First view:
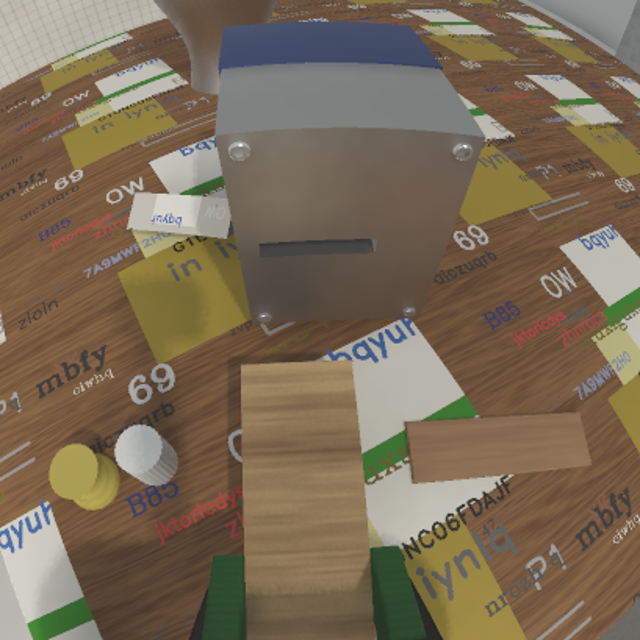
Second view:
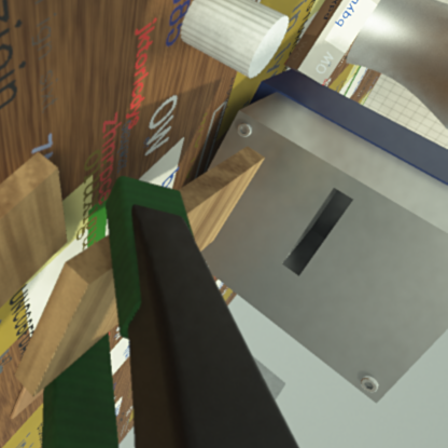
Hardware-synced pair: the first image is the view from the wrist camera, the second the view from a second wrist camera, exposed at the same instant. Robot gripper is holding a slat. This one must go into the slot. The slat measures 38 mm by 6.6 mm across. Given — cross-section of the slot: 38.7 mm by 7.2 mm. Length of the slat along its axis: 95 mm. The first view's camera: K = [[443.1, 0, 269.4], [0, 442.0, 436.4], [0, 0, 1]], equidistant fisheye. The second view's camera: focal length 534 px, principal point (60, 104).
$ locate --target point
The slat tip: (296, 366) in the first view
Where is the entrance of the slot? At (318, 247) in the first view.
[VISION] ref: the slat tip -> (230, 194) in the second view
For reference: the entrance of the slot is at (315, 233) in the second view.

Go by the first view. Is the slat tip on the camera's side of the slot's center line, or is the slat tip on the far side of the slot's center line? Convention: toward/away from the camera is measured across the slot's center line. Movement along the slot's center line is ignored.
far side

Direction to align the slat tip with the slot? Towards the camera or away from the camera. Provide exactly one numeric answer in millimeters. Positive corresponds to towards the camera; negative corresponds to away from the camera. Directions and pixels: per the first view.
26.8

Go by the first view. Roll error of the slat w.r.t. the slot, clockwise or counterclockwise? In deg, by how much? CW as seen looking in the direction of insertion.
clockwise, 1.5 degrees

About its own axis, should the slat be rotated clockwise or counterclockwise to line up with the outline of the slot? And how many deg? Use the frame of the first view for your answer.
counterclockwise, 1.5 degrees
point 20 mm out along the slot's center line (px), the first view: (324, 295)
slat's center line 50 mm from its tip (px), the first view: (304, 509)
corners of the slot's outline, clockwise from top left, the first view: (258, 243), (377, 239), (374, 253), (260, 258)
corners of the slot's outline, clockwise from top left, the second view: (333, 187), (353, 199), (299, 276), (281, 263)
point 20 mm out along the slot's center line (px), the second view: (298, 254)
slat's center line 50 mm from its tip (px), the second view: (156, 251)
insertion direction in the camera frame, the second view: [0.64, -0.19, 0.74]
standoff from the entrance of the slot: 29.9 mm
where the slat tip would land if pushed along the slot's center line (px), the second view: (261, 170)
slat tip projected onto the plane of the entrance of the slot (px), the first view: (291, 296)

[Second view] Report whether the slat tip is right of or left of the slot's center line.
left
